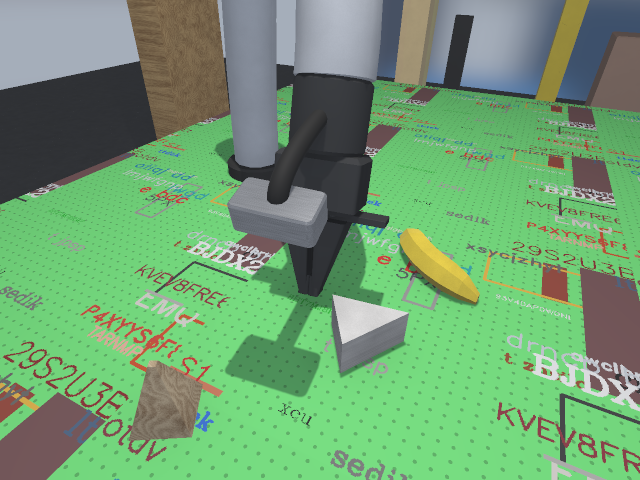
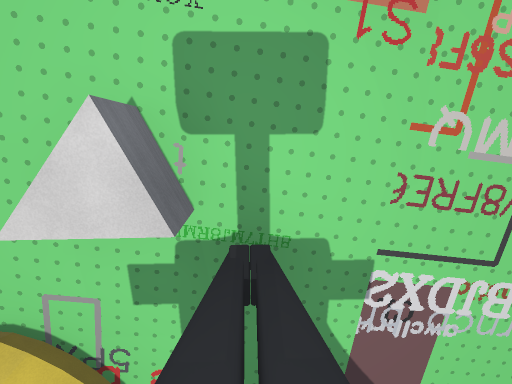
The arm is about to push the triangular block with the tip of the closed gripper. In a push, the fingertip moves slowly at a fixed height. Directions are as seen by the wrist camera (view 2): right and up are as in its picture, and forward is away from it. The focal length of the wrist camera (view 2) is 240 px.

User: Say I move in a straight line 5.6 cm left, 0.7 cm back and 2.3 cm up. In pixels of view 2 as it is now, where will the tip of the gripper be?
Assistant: (126, 211)

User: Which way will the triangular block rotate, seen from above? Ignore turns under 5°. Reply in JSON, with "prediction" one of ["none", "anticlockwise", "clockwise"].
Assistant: {"prediction": "none"}
